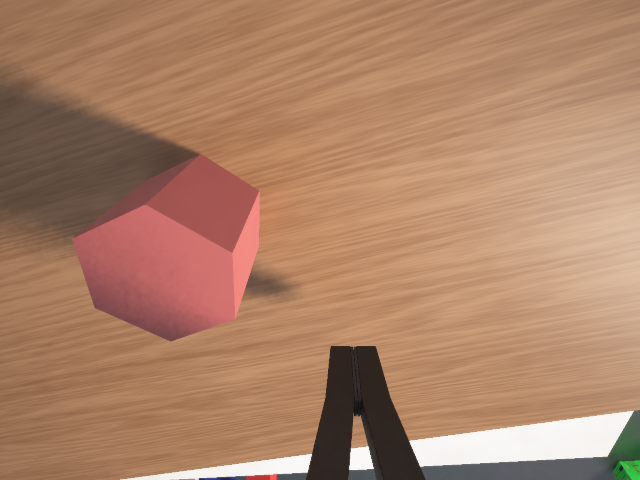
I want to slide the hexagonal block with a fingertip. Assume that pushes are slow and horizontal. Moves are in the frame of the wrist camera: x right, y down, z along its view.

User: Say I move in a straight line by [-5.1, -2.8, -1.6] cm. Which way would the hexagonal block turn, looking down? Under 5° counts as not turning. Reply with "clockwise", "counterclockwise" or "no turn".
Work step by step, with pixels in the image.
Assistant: The push goes from [352, 354] to [206, 286].
In the image, it goes mostly left.
The center of mass is at [186, 242].
The push's line passes below the center of mass.
Pushing left, below the center of mass, turns it clockwise.
Answer: clockwise

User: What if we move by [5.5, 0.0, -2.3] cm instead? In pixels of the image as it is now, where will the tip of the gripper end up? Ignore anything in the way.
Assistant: [533, 379]

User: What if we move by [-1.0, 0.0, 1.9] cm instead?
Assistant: [326, 339]

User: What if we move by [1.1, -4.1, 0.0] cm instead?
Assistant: [381, 248]
